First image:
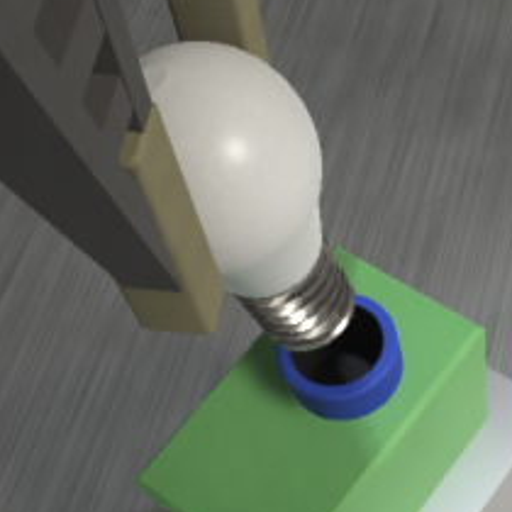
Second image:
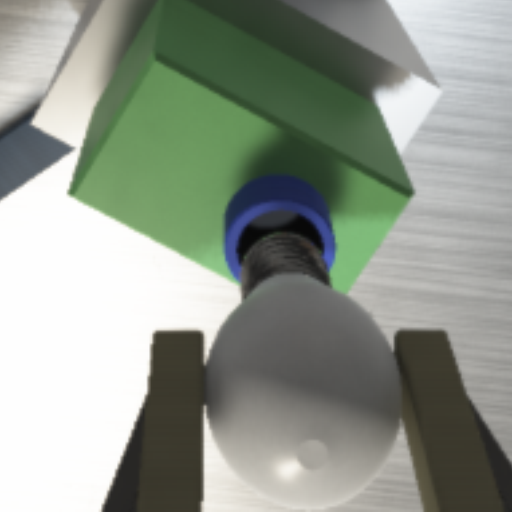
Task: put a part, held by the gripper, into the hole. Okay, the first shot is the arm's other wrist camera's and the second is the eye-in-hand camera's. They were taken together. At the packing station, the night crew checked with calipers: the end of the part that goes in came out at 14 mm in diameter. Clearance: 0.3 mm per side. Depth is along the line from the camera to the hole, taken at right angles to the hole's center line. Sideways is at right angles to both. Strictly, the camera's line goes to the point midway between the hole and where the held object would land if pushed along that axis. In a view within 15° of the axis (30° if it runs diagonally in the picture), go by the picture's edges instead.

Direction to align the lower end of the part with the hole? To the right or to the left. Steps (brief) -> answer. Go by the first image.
Leading end at (310, 310), hole at (336, 343)
Gap along the axis ≈ 9.4 mm
Pushed straight in, it lands at (323, 343)
Its miss has a component of 12.1 px to the left
Scale that way ≈ 6.64 px/mm
Offset = 12.1 / 6.64 = 1.8 mm
Final answer: Right

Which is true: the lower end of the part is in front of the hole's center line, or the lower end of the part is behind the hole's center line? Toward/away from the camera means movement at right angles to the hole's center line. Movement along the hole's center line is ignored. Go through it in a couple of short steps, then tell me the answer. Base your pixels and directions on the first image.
The first image: leading end at (310, 310), hole at (336, 343)
The second image: leading end at (283, 274), hole at (280, 250)
Let g be the gap along the axis, d the offset away from the first image's camera, and s the offset to the right in the first image
s ≈ -1.8 mm
In the first image it looks 5.6 mm out along the axis: 0.53 g + 0.85 d + 0.01 s = 5.6
In the second image it looks 3.6 mm out along the axis: 0.55 g - 0.28 d + 0.79 s = 3.6
Solving: g = 9.5 mm, d = 0.7 mm
Final answer: Behind

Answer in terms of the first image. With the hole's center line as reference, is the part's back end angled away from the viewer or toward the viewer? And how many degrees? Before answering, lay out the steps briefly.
Leading end at (310, 310)
30 mm back along its center line: (206, 159)
If it were straight, that would be at (248, 157)
The difference has a component of 14.6 px away from the viewer
At about 7.12 px/mm, that's 14.6 / 7.12 = 2.1 mm
Its back end leans asin(2.1 / 30) = 4° that way, so its leading end points toward the viewer
Final answer: 4° away
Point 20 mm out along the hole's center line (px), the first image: (307, 264)
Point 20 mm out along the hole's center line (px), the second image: (290, 333)
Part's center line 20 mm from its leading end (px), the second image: (295, 346)
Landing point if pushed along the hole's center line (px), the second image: (279, 239)
